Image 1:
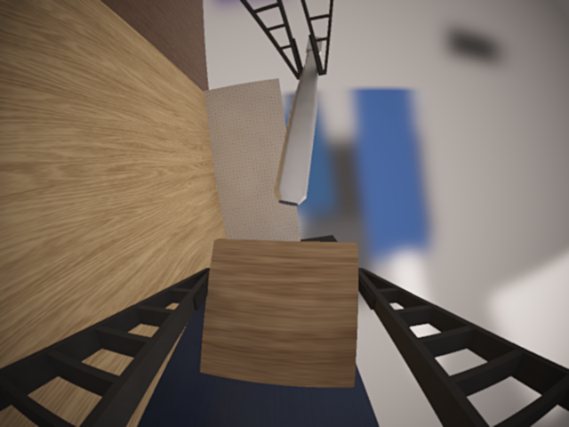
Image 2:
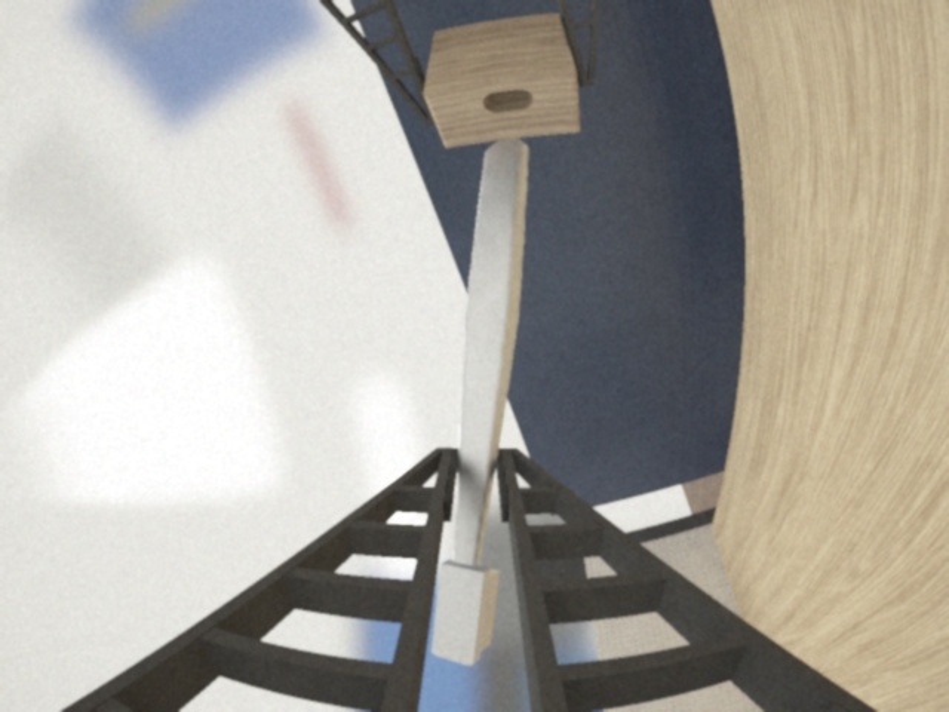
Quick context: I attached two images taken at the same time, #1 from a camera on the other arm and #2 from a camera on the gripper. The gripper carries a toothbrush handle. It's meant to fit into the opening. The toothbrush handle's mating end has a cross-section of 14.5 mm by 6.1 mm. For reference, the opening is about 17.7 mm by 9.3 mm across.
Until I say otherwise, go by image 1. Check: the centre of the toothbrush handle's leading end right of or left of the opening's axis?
right

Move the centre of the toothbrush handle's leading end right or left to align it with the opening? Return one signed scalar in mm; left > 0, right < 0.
1.7

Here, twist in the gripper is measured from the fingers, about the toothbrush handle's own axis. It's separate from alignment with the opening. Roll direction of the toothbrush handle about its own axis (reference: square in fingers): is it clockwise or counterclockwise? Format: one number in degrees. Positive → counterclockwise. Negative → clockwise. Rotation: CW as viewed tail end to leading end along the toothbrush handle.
24.3

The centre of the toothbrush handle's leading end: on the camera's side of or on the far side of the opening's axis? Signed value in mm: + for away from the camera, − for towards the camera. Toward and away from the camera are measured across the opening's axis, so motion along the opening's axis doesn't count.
2.6

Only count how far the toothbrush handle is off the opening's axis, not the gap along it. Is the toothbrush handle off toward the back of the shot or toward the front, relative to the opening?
Toward the back

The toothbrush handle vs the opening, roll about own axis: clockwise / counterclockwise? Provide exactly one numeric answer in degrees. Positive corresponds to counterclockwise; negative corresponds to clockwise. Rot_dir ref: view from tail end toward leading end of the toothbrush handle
11.7

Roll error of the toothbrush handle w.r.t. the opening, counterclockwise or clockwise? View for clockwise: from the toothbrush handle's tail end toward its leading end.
counterclockwise

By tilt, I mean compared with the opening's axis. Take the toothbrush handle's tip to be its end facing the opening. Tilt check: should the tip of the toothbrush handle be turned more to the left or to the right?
right

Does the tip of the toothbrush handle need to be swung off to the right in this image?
Yes.
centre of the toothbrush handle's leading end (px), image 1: x=288, y=203
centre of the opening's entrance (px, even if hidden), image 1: x=281, y=246
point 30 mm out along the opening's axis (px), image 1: x=286, y=179
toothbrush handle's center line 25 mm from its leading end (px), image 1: x=296, y=156
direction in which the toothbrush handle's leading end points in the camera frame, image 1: [-0.16, 0.91, -0.38]
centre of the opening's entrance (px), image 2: x=508, y=101
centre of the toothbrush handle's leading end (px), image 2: x=507, y=143
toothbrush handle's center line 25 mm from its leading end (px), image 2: x=502, y=201
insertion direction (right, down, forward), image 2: [0.02, -0.95, 0.31]
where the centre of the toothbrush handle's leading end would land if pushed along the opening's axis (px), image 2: x=505, y=107
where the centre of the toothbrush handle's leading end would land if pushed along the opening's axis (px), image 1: x=285, y=248
